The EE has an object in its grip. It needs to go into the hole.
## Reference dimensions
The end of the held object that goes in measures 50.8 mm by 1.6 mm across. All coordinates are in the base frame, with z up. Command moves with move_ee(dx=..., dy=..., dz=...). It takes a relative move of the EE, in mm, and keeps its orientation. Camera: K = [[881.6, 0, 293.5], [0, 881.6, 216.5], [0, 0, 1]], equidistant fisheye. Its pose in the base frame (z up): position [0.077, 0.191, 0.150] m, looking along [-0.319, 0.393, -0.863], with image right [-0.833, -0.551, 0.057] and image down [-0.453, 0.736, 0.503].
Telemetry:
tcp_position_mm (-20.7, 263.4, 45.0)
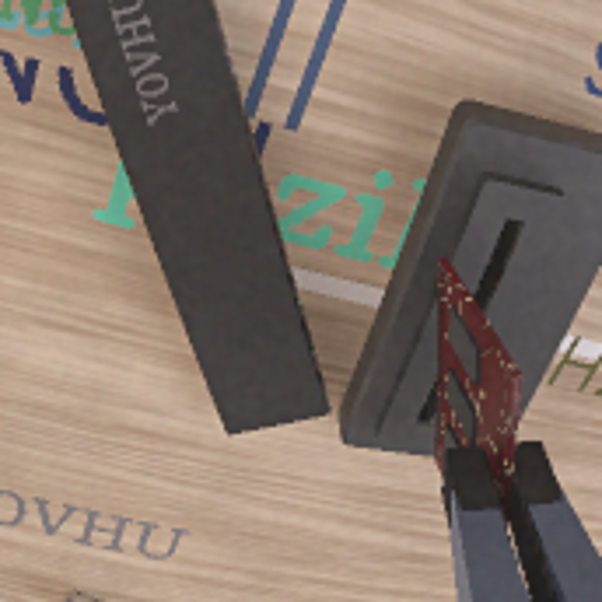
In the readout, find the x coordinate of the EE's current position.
-20.7
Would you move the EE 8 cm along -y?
move_ee(dx=0.0, dy=-80.0, dz=0.0)
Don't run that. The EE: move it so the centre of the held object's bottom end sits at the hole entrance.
move_ee(dx=-1.3, dy=-8.2, dz=-3.4)
